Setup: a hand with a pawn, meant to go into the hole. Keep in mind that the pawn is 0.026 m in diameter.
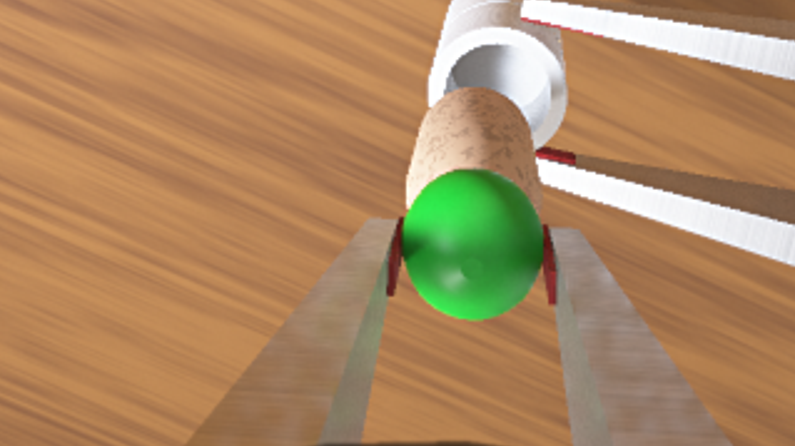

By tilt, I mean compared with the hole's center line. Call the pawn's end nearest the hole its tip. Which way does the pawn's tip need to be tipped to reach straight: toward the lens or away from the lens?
Toward the lens, by 10°.
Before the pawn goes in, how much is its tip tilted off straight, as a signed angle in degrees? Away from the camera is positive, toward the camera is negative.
+10°
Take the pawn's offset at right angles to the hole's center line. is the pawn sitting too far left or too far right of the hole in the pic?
too far left
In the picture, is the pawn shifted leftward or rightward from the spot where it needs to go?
It's shifted leftward.
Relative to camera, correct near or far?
Near
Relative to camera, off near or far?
Far
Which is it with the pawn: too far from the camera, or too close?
Too far from the camera, 5 mm.
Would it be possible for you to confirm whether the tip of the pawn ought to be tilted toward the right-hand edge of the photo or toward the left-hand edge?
It ought to be tilted toward the right-hand edge.
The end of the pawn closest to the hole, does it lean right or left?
It leans left.
